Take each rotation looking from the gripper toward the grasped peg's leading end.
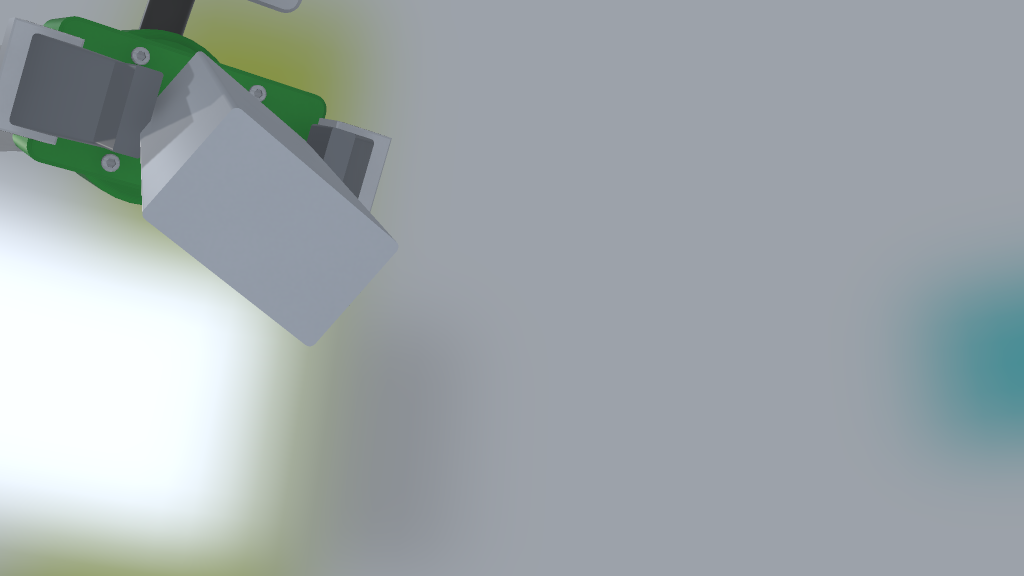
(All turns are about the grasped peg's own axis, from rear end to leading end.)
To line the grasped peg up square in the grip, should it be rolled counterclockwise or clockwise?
Clockwise

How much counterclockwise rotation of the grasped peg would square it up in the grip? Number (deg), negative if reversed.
-23
